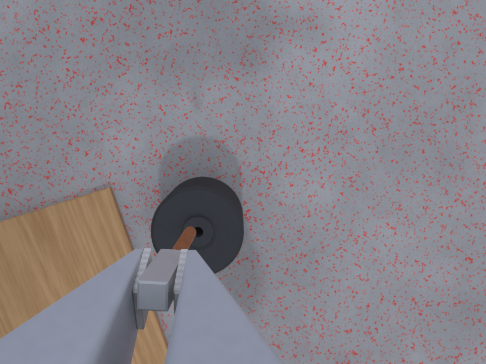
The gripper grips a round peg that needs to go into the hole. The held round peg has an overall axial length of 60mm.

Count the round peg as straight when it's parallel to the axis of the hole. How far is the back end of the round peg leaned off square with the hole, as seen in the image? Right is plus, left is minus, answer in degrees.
-2°
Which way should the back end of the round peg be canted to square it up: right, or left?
It should be canted right.
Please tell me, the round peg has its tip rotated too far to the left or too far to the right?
Too far to the right.
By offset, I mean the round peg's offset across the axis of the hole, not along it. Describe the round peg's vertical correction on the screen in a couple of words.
Move it down
